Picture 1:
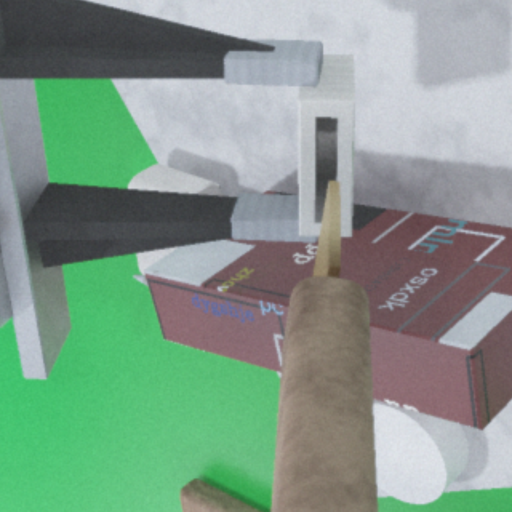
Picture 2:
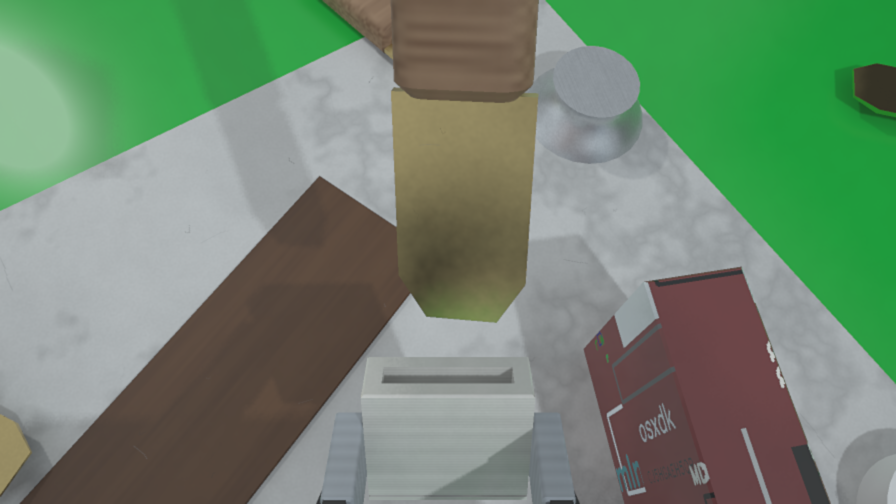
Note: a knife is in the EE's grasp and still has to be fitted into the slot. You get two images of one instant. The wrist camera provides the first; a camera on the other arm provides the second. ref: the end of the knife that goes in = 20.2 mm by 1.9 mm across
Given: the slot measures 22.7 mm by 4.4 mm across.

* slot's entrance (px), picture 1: (326, 171)
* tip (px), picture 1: (326, 210)
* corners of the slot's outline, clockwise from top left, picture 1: (315, 117), (338, 117), (336, 223), (314, 223)
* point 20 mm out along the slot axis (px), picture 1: (325, 220)
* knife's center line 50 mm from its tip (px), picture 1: (324, 364)
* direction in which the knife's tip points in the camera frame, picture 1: [0.03, -0.59, 0.81]
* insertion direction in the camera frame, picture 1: [0.03, -0.59, 0.81]
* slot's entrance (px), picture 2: (448, 375)
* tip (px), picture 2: (461, 318)
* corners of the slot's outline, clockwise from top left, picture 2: (383, 367), (512, 367), (514, 383), (381, 383)
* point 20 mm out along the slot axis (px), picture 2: (448, 276)
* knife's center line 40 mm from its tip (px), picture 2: (464, 76)
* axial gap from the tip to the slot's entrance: 12 mm
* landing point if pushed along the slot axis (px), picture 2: (460, 374)
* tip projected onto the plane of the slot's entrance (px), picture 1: (326, 182)

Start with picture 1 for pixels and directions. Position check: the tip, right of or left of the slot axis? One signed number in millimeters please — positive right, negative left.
0

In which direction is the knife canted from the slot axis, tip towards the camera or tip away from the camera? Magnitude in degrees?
0°

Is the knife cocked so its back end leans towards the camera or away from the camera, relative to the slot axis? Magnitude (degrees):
0°

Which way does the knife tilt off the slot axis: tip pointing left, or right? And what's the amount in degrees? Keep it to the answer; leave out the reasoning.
0°

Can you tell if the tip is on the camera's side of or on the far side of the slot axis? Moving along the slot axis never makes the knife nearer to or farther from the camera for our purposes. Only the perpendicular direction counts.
far side

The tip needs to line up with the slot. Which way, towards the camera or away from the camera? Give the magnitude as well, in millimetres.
towards, 2 mm

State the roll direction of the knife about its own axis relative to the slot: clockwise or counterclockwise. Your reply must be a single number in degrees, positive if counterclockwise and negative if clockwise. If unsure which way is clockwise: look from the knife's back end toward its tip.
-8

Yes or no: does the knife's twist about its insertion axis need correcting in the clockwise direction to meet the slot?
No
